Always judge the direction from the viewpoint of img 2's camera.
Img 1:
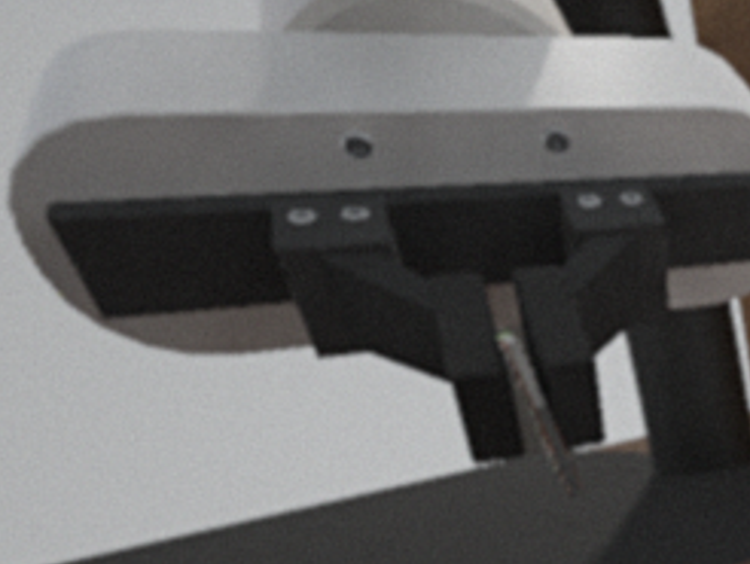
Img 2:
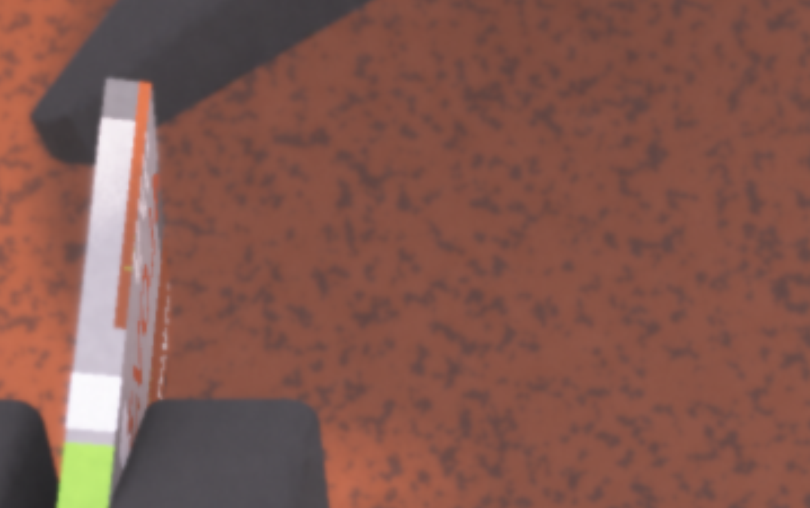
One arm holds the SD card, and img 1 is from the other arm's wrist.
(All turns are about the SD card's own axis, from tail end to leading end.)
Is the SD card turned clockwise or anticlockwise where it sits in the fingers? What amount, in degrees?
Clockwise, 11°
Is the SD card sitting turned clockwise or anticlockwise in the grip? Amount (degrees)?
Clockwise, 11°
